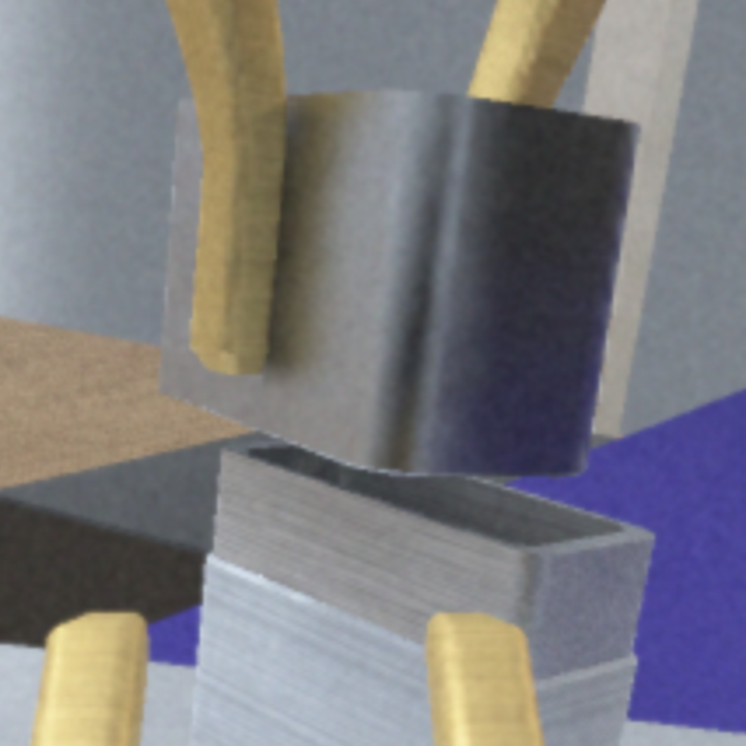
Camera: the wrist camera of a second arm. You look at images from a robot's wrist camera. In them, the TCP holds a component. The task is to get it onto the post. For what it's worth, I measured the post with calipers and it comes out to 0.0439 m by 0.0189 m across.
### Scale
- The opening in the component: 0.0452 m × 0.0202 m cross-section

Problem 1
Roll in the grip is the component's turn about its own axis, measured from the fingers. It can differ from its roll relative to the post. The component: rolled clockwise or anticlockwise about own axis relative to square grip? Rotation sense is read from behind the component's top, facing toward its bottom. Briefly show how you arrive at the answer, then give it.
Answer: Across its bottom, its midline runs from (241, 425) to (454, 430)
Square in the fingers, that would run from (261, 431) to (432, 424)
So it's rolled about 16° clockwise
=> clockwise
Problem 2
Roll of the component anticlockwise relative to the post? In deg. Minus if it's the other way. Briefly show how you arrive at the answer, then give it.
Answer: Across its bottom, its midline runs from (241, 425) to (454, 430)
Matched to the post, that would run from (259, 430) to (434, 424)
So it's rolled about 15° clockwise
=> -15
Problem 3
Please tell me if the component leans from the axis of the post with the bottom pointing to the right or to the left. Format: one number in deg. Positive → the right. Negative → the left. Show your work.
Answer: Bottom at (352, 427)
20 mm back along its center line: (375, 217)
If it were straight, that would be at (377, 217)
The difference has a component of 2.1 px to the left
At about 10.56 px/mm, that's 2.1 / 10.56 = 0.2 mm
Its top leans asin(0.2 / 20) = 1° that way, so its bottom points to the right
=> 1
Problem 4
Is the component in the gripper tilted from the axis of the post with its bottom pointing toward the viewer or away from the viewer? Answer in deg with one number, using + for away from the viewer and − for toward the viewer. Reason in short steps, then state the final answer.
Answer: If it were straight, the component would be seen about 80° from end-on
It's seen about 82° from end-on
Its top leans 82 - 80 = 2° away from the viewer, so its bottom points toward the viewer
=> -2
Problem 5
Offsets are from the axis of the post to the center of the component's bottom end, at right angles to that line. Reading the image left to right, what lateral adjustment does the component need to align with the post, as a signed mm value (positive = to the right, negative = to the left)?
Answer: +7.9 mm
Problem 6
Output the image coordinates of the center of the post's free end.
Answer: (425, 487)
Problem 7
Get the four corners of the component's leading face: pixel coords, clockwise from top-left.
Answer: (142, 386), (336, 393), (611, 478), (375, 477)
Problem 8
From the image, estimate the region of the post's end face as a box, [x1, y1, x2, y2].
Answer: [211, 435, 666, 558]
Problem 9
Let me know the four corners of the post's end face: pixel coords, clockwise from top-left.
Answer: (211, 445), (340, 435), (666, 535), (540, 558)
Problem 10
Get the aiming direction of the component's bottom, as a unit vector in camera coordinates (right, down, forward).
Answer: [-0.10, 0.95, 0.30]
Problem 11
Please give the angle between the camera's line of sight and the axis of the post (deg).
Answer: 78
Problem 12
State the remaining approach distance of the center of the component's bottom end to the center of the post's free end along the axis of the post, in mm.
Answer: 4.7 mm
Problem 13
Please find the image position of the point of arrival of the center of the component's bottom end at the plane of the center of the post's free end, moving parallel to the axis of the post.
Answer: (346, 474)
